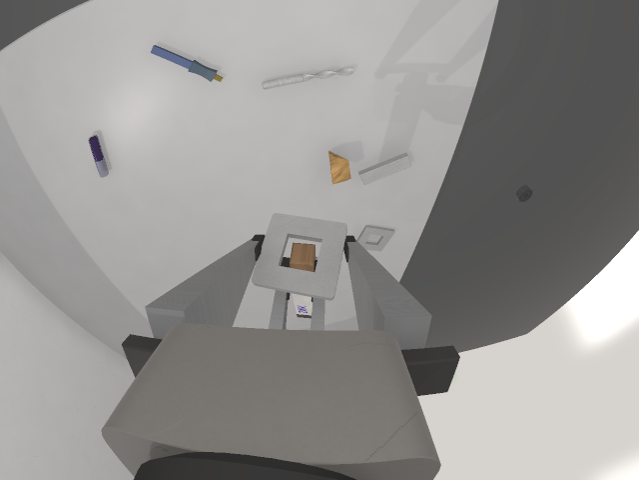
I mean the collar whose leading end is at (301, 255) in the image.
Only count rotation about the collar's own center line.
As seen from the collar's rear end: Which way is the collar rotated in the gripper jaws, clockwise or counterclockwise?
clockwise
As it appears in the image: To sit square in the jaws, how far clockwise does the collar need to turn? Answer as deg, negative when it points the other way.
-11.2
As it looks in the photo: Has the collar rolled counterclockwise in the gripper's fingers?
no
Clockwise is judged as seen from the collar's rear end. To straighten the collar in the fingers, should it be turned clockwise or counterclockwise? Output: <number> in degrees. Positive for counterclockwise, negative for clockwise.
11.2
